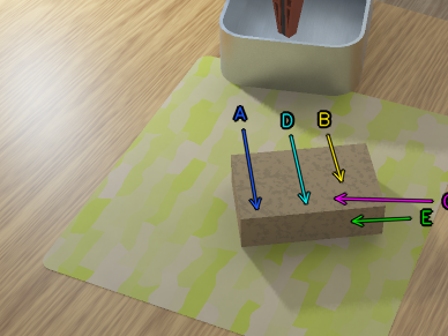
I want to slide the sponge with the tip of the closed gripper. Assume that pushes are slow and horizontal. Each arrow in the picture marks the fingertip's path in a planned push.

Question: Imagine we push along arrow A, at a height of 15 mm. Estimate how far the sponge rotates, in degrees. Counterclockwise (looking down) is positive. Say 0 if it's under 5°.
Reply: 37
